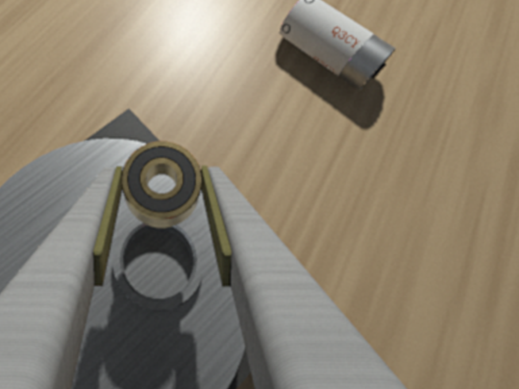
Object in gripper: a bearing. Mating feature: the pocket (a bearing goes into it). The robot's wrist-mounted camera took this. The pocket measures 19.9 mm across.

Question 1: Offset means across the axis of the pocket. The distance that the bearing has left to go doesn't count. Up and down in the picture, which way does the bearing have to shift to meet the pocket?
Down
